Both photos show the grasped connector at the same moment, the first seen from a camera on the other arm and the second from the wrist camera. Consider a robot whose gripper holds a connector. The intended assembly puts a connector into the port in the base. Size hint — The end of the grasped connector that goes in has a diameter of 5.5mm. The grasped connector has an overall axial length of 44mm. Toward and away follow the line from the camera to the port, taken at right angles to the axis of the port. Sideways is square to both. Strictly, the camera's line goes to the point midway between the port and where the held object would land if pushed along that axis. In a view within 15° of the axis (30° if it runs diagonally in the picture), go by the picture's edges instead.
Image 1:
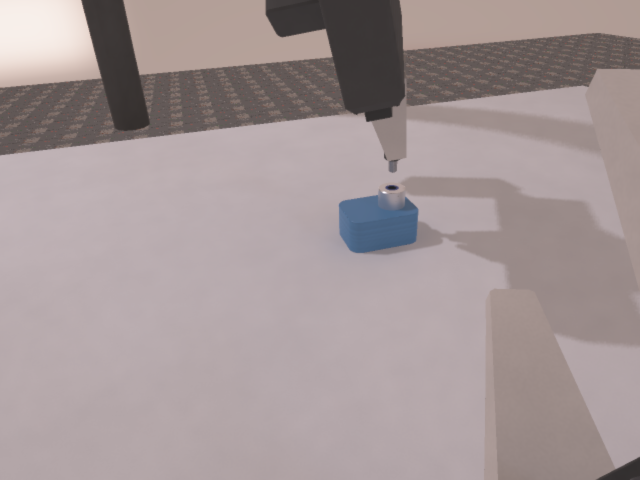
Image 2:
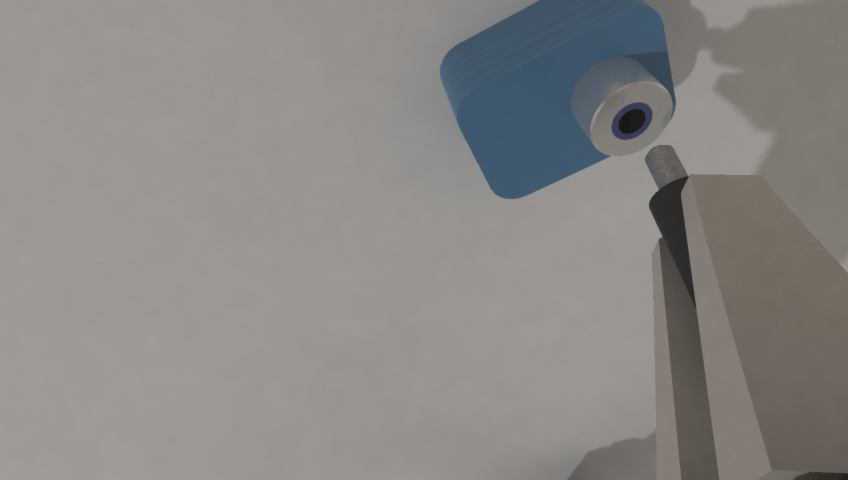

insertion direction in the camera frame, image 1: [0.04, 0.86, 0.51]
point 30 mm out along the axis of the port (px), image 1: [393, 143]

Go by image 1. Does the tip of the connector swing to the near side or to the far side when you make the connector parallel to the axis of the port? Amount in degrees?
near side, 13°

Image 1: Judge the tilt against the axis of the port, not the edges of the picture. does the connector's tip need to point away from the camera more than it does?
no
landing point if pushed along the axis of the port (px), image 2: [631, 121]
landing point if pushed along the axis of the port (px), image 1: [391, 187]
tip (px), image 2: [657, 151]
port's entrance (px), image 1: [391, 187]
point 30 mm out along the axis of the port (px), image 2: [707, 210]

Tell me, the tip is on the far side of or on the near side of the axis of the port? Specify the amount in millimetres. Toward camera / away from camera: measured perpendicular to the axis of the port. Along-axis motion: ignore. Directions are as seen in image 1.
near side, 0.1 mm
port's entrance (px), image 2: [631, 121]
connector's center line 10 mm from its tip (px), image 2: [677, 191]
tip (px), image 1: [392, 171]

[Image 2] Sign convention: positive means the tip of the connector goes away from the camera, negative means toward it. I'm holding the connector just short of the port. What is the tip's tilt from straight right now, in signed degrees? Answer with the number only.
-9
